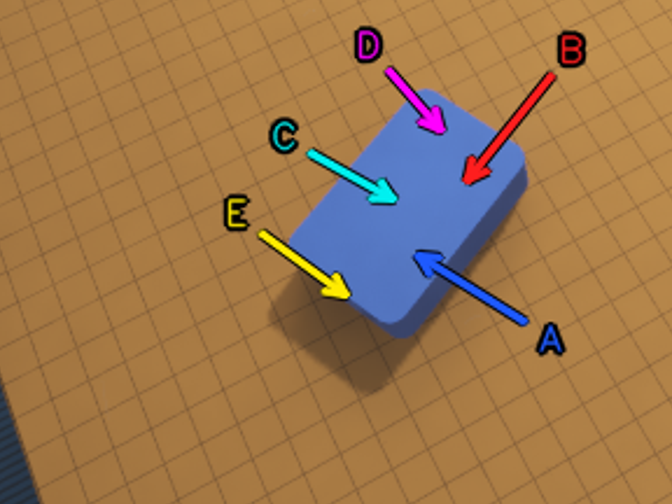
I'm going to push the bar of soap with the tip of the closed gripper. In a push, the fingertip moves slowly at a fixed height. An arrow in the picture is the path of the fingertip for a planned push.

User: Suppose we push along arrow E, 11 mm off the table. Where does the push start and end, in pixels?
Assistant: From (262, 233) to (345, 294)

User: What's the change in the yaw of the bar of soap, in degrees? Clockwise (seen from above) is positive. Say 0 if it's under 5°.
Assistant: -29
